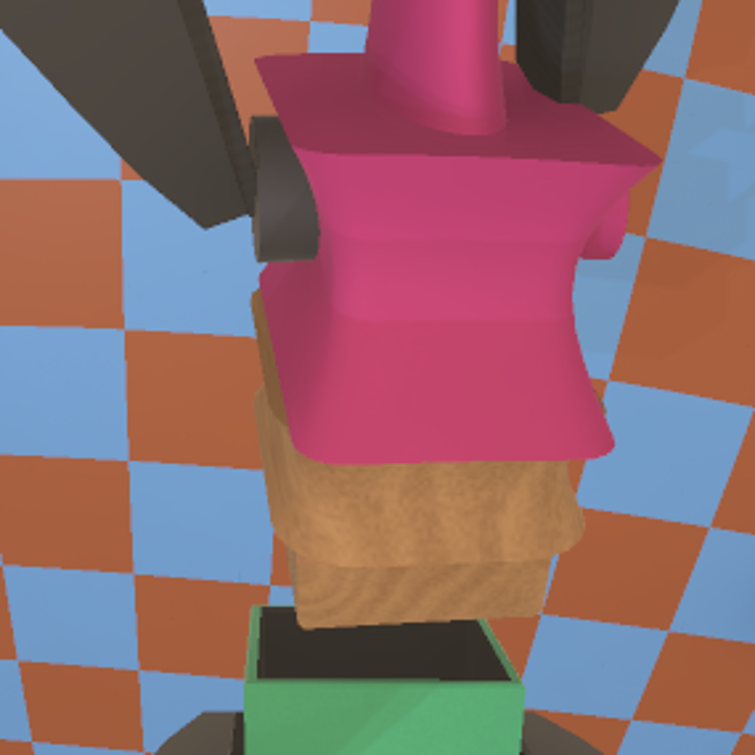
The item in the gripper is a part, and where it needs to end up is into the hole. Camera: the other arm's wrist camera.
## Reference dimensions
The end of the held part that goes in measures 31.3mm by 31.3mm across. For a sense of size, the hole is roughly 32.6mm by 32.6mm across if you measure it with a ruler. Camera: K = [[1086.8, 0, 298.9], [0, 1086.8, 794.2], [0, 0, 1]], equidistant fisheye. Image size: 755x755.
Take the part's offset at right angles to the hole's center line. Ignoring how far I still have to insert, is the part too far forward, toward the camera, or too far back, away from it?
It's too far forward.

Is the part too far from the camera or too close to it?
Too close to the camera, by 5.9 mm.

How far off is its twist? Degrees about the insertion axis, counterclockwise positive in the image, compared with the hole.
+5

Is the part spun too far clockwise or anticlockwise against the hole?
anticlockwise

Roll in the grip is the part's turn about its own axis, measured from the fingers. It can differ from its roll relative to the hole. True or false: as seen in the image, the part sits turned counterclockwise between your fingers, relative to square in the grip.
False

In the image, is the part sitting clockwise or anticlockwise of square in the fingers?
clockwise

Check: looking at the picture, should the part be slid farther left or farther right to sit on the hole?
Farther left

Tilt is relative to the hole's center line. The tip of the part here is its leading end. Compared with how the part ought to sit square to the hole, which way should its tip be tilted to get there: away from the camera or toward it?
Toward it

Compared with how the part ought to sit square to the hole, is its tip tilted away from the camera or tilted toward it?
Away from the camera

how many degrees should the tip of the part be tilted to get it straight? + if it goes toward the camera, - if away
+21°
